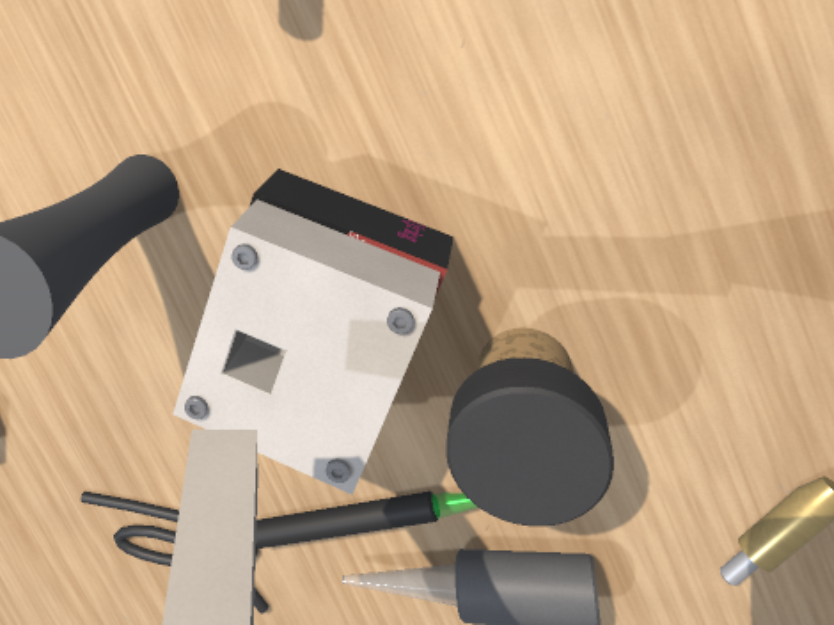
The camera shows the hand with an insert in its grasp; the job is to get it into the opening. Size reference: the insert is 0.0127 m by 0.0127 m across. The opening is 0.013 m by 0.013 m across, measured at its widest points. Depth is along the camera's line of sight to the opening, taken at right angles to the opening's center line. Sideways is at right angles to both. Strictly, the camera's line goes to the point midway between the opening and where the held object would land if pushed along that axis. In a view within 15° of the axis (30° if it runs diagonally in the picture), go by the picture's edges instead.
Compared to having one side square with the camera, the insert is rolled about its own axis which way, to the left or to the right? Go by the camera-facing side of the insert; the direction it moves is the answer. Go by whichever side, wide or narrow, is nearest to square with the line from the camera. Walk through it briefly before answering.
Across its tip, its midline runs from [193, 455] to [257, 455]
Square to the camera, that would run from [193, 453] to [257, 458]
So it's rolled about 5° to the left
Final answer: left
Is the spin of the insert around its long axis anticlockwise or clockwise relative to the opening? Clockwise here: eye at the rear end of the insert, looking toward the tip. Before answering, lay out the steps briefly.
Across its tip, its midline runs from [193, 455] to [257, 455]
Matched to the opening, that would run from [194, 448] to [256, 463]
So it's rolled about 17° anticlockwise
Final answer: anticlockwise
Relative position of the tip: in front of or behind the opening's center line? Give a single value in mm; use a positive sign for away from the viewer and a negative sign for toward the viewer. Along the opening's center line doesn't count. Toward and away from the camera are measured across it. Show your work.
Tip at [225, 455], opening at [253, 363]
Gap along the axis ≈ 39.7 mm
Pushed straight in, it lands at [278, 359]
Its miss has a component of 16.5 px toward the viewer
Scale that way ≈ 3.5 px/mm
Offset = 16.5 / 3.5 = 4.7 mm
Final answer: -4.7
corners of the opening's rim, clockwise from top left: [236, 331], [285, 352], [270, 394], [222, 374]
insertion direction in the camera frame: [0.27, -0.29, 0.92]
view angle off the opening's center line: 34°
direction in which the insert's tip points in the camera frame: [0.00, -0.37, 0.93]
